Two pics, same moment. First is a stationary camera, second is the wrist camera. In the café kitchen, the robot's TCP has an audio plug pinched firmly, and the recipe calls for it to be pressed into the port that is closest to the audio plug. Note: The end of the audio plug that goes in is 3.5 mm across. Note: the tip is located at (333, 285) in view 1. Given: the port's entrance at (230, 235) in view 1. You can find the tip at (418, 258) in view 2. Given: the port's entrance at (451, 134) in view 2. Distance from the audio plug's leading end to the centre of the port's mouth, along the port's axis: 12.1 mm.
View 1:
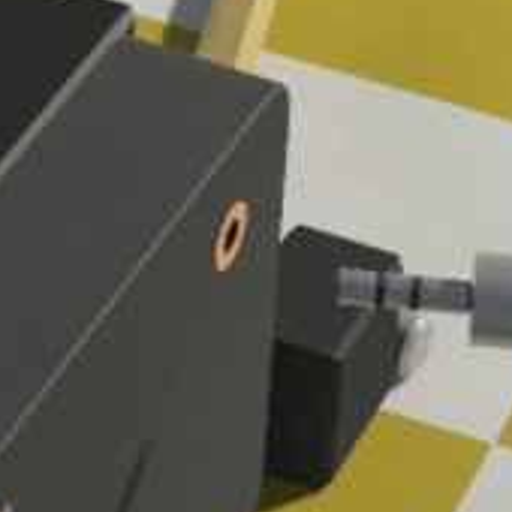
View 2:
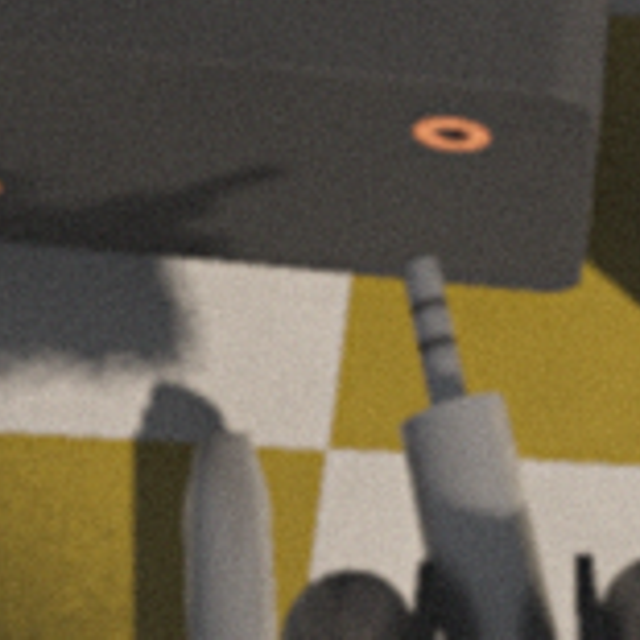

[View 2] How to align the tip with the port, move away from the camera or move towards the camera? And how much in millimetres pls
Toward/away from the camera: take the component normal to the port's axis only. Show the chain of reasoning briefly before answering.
View 2: tip at (418, 258), port at (451, 134)
View 1: tip at (333, 285), port at (230, 235)
Let g be the gap along the axis, d the offset away from view 2's camera, and s the offset to the right in view 2
s ≈ -1.6 mm
In view 2 it looks 11.6 mm out along the axis: 0.93 g + 0.36 d = 11.6
In view 1 it looks 1.5 mm across the axis (down is positive): 0.81 d - 0.58 s = 1.5
Solving: g = 12.2 mm, d = 0.7 mm
Answer: towards, 0.7 mm
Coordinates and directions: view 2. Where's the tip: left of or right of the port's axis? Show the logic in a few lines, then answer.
Tip at (418, 258), port at (451, 134)
Gap along the axis ≈ 12.1 mm
Pushed straight in, it lands at (435, 135)
Its miss has a component of 15.6 px left
Scale that way ≈ 9.98 px/mm
Offset = 15.6 / 9.98 = 1.6 mm
Answer: left
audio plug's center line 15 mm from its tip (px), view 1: (482, 299)
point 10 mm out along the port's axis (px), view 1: (320, 265)
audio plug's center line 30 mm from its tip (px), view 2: (494, 614)
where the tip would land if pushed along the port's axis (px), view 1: (223, 249)
